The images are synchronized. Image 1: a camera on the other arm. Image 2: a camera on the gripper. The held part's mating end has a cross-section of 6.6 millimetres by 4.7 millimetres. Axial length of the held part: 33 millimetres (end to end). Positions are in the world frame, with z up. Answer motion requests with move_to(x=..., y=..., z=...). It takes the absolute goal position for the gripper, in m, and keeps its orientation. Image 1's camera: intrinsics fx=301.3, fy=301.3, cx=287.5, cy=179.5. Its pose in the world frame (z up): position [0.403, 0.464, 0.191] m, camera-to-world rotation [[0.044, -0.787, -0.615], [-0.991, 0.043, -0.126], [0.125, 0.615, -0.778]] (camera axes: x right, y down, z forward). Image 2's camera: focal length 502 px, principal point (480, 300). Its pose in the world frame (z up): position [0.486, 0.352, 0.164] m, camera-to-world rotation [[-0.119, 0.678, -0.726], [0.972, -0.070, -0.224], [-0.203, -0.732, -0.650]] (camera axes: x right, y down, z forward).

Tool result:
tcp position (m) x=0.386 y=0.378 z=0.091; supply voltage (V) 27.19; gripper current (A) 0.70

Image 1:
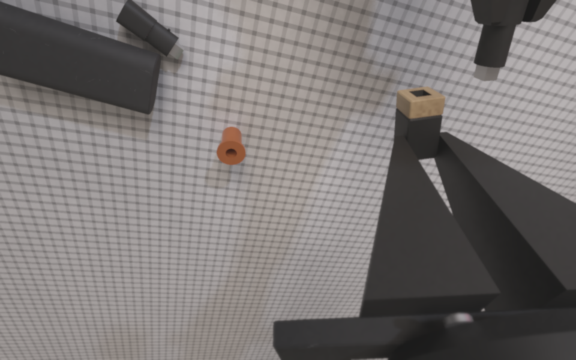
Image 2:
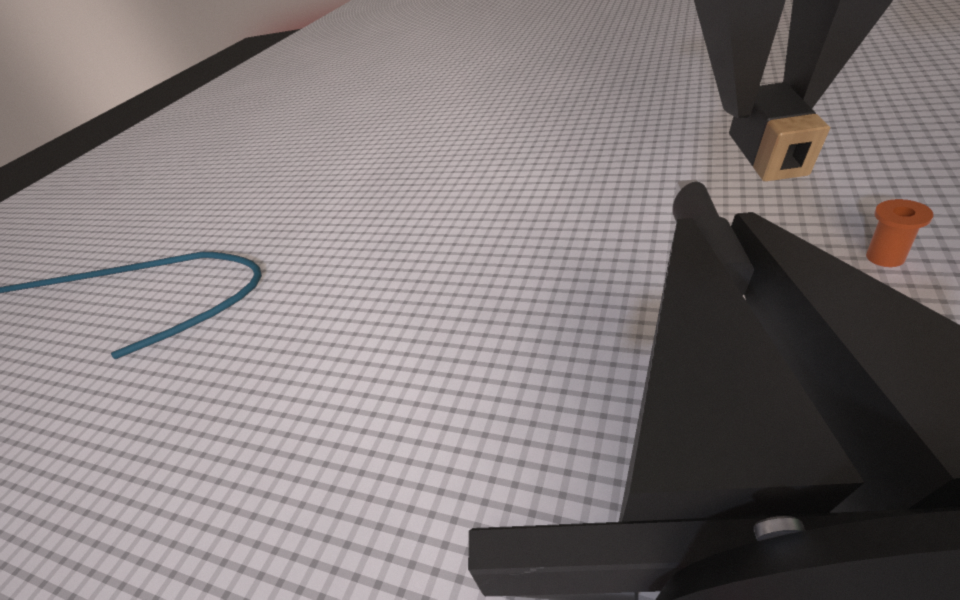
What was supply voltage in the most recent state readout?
27.19 V

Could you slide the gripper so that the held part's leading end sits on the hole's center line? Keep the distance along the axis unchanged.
move_to(x=0.382, y=0.404, z=0.095)

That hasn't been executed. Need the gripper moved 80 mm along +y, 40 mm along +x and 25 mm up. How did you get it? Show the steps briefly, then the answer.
Now at x=0.386 y=0.378 z=0.091
Move by x=0.040 y=0.080 z=0.025
x: 0.386 + 0.040 = 0.426
y: 0.378 + 0.080 = 0.458
z: 0.091 + 0.025 = 0.116
=> move_to(x=0.426, y=0.458, z=0.116)
